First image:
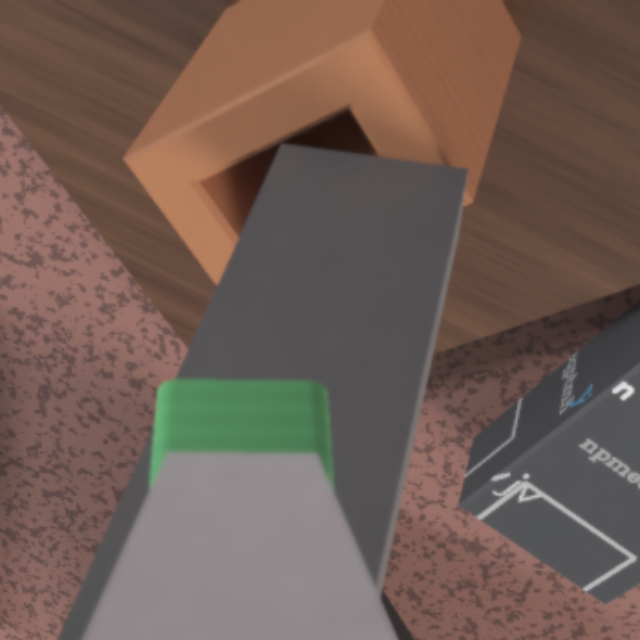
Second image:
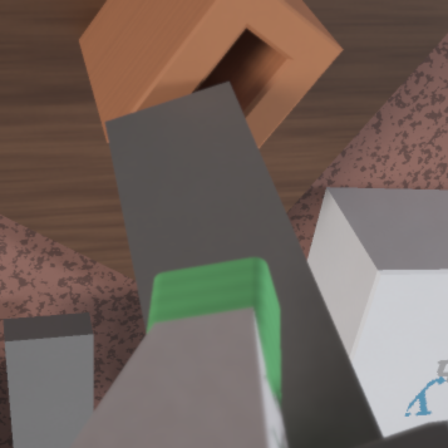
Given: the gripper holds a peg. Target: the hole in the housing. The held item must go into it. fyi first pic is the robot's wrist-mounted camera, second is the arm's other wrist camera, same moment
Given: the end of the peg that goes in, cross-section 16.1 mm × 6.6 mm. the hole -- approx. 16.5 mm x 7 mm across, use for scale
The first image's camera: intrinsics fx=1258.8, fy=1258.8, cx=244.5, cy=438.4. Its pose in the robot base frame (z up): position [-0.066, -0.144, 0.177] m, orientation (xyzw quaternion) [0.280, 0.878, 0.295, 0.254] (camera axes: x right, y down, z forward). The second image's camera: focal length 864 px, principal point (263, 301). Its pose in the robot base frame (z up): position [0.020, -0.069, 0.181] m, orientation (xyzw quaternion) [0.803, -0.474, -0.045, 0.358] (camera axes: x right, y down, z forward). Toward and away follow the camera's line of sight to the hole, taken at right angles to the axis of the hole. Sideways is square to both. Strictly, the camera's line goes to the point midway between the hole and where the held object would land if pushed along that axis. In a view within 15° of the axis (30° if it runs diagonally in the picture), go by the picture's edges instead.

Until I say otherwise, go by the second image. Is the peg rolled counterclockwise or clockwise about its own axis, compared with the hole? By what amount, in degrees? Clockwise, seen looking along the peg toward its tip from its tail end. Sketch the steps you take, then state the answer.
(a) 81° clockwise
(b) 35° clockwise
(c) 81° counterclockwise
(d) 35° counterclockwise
Across its tip, its midline runs from (113, 143) to (235, 104)
Matched to the hole, that would run from (136, 169) to (215, 75)
So it's rolled about 35° clockwise
Answer: b

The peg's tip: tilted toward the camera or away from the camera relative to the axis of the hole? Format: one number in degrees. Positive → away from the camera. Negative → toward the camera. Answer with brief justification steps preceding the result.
If it were straight, the peg would be seen about 29° from end-on
It's seen about 31° from end-on
Its tail end leans 31 - 29 = 2° away from the camera, so its tip points toward the camera
Answer: -2

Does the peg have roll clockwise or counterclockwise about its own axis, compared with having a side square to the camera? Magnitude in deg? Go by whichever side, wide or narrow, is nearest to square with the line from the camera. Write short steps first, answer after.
Across its tip, its midline runs from (113, 143) to (235, 104)
Square to the camera, that would run from (113, 142) to (235, 105)
So it's rolled about 1° counterclockwise
Answer: counterclockwise, 1°
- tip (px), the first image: (370, 190)
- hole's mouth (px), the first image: (291, 181)
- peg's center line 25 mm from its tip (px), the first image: (313, 365)
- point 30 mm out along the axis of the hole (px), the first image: (184, 397)
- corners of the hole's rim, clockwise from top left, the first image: (197, 184), (348, 111), (390, 178), (239, 244)
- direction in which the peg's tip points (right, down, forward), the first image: [0.24, -0.65, 0.72]
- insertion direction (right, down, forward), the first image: [0.28, -0.66, 0.70]
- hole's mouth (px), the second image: (226, 97)
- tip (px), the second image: (174, 123)
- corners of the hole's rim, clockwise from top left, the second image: (247, 29), (288, 60), (206, 159), (164, 132)
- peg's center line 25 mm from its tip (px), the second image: (212, 243)
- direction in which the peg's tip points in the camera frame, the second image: [-0.23, -0.65, 0.72]
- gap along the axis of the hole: 0.6 mm
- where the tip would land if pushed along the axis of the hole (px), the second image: (173, 121)
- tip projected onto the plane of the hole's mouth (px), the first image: (372, 186)

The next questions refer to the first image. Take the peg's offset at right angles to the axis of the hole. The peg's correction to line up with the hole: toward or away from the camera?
Away

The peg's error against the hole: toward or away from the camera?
Toward

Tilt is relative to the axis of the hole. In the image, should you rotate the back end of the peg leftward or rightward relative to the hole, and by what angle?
Leftward, 2°

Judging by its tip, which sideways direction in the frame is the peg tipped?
Left
